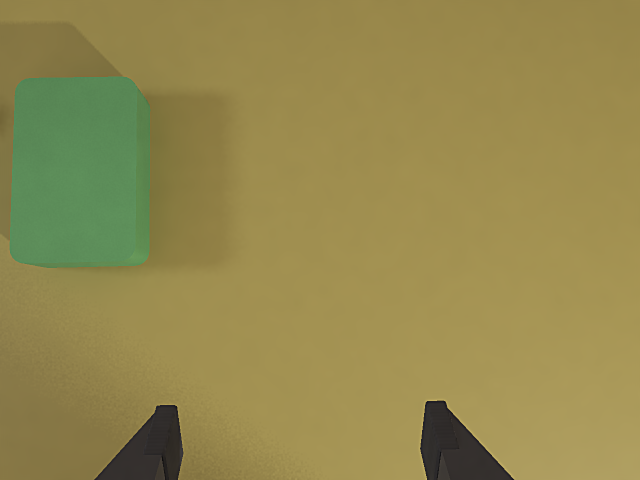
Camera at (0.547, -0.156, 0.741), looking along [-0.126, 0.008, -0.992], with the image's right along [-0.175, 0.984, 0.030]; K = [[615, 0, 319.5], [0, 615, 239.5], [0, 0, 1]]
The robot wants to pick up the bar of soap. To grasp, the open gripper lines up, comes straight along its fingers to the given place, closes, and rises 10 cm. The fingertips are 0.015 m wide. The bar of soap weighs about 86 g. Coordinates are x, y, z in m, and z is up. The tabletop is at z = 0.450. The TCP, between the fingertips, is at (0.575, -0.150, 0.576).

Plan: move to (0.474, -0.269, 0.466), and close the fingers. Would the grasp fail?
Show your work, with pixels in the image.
Open fingertips: (16, 114) and (155, 114)
Their height above the table: 0.016 m
Way in: clear.
The fingers overlap it by 0.015 m from their tips.
Width at the pads: 0.053 m
Once gripped, the pads press on it head-on.
Weight: about 86 g
Center of mass: (84, 174)
The pads can hold that.
Answer: No.

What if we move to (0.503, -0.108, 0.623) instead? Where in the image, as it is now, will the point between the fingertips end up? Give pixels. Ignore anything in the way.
(574, 138)

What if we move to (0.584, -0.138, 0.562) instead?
(339, 456)
